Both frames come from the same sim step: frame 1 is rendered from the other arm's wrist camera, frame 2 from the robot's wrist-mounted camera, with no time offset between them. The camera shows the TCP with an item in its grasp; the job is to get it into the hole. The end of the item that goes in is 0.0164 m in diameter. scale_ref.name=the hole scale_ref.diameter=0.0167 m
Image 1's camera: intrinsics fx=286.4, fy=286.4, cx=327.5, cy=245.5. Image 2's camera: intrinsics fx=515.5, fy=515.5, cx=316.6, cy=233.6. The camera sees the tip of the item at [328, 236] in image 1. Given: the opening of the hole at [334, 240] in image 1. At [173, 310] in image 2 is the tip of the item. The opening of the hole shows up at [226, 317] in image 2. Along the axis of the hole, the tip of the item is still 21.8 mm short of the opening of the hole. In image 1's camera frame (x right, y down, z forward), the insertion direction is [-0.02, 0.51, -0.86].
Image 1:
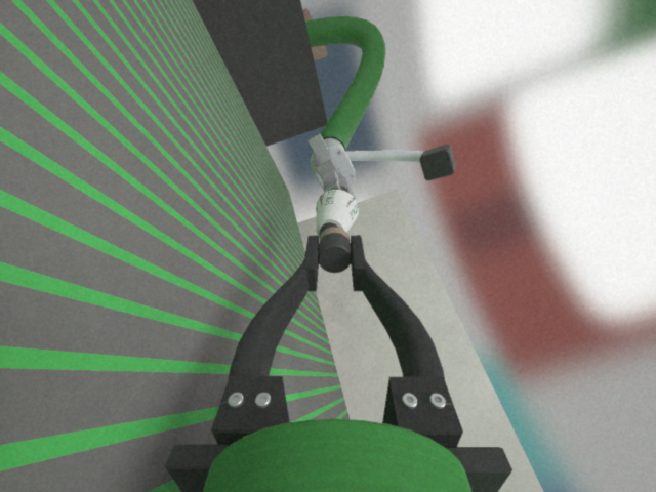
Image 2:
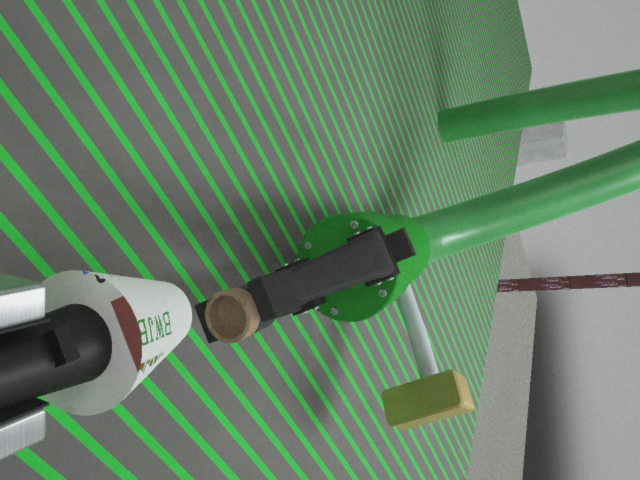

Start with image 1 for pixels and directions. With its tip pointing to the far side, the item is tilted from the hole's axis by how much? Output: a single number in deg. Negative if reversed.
+2
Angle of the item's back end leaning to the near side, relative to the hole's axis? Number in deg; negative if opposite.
+2
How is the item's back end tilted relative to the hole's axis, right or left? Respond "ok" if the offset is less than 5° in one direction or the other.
right
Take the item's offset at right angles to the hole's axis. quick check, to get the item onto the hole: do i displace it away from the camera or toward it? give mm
toward the camera, 9 mm
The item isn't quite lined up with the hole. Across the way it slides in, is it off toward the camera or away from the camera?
away
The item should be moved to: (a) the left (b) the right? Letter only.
b
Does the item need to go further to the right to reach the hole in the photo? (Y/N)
Y
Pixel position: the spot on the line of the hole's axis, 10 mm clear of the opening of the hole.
[334, 233]
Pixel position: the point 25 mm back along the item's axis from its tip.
[333, 221]
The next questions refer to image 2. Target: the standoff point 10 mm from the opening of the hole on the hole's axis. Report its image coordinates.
[211, 323]
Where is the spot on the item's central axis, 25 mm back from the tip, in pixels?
[129, 325]
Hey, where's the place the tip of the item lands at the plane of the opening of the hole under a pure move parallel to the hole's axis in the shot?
[209, 298]
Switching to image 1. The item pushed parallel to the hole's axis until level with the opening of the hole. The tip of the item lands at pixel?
[328, 251]
